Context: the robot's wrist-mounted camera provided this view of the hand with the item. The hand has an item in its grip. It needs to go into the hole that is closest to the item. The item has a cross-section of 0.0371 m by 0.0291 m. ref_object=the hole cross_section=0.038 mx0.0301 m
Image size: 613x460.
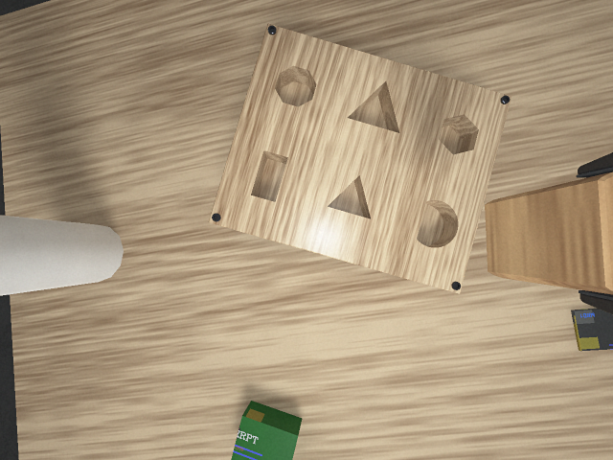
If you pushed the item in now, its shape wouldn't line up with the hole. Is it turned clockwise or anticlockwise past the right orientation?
It's turned anticlockwise past it.

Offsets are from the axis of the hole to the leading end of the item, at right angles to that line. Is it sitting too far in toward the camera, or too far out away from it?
Too far in toward the camera

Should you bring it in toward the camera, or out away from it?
Out away from it

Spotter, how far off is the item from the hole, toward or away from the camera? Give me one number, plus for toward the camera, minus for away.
+12.5 mm

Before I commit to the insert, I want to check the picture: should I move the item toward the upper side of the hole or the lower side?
Move it toward the upper side in the picture.

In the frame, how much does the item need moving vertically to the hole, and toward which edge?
10.3 mm, toward the top edge

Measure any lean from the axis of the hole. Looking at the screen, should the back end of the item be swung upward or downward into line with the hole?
downward

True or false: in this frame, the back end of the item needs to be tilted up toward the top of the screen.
False
